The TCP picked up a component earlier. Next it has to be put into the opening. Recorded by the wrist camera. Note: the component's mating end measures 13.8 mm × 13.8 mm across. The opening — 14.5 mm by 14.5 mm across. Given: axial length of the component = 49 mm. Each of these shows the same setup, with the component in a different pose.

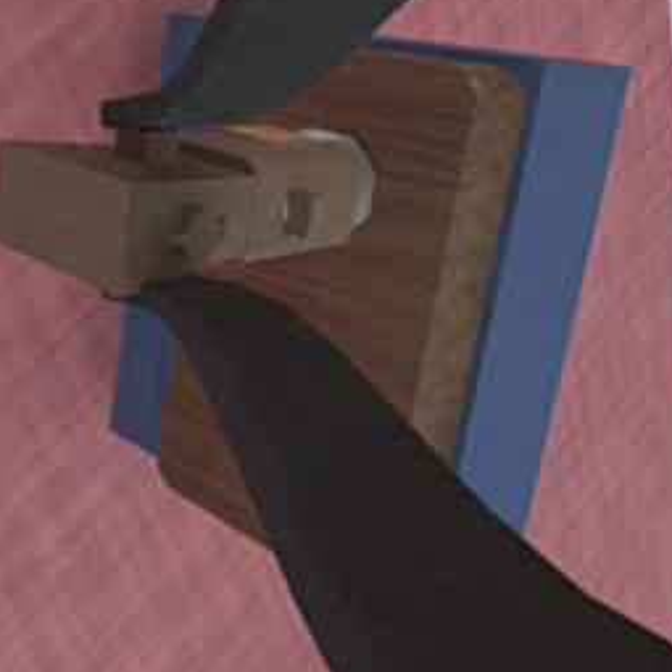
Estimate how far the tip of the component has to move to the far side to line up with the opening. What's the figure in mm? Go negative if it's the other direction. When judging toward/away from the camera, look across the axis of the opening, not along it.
7.7

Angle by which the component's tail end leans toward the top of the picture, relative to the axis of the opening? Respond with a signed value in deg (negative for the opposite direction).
-2

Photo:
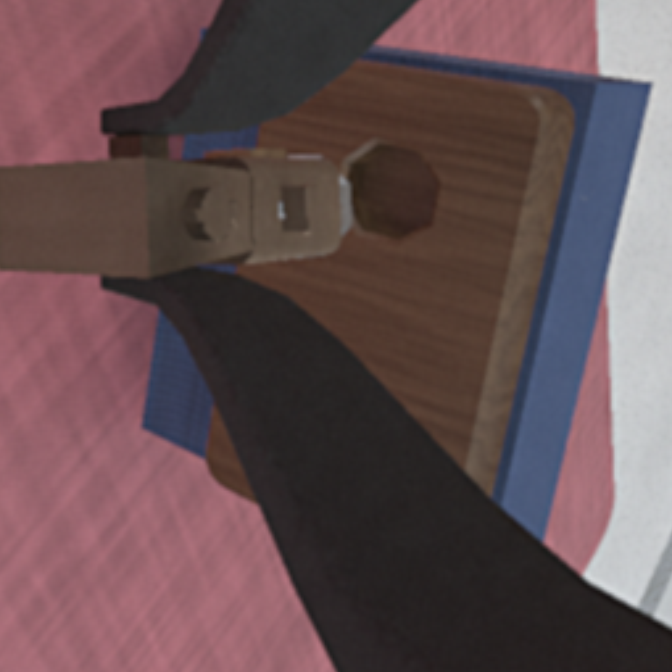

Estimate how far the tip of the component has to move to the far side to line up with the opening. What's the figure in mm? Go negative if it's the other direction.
1.9

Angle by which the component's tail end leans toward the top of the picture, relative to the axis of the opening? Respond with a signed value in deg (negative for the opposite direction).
3

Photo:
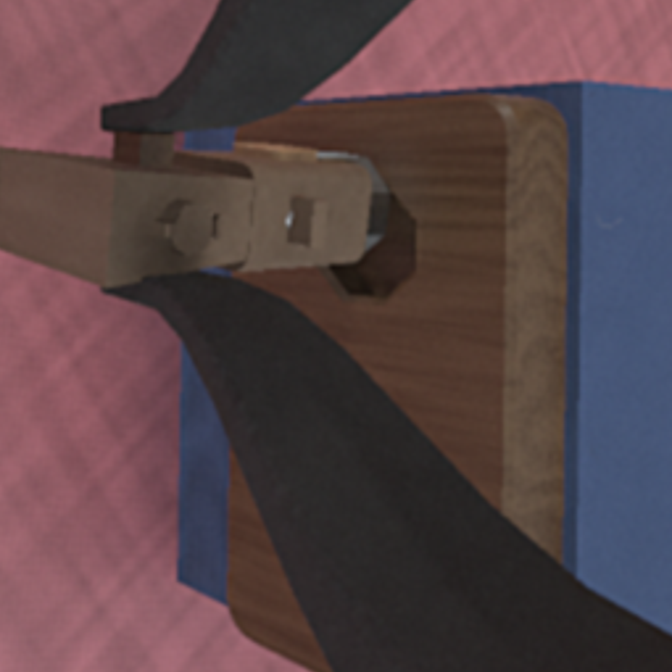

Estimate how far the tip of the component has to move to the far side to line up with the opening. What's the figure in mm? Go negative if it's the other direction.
-2.2

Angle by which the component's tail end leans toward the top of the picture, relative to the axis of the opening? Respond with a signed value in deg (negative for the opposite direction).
-1

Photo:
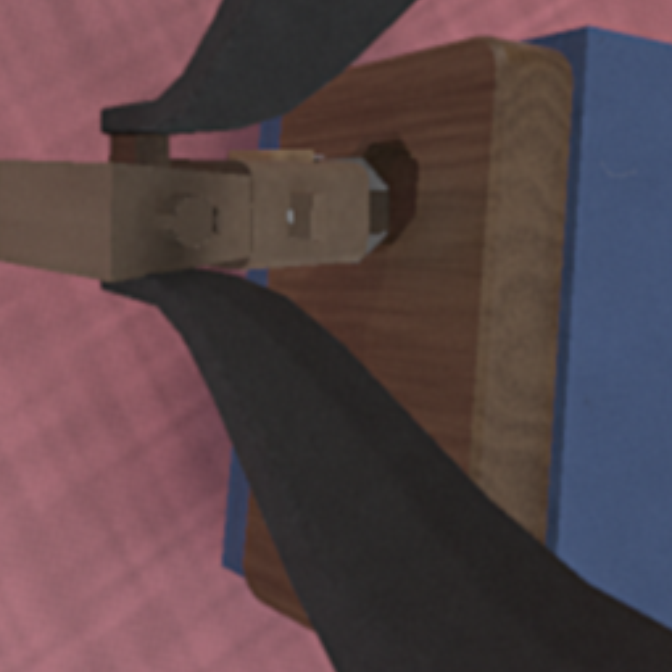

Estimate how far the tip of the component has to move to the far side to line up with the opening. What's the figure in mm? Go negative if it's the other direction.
0.3

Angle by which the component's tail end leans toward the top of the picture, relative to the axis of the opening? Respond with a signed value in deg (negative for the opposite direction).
-7
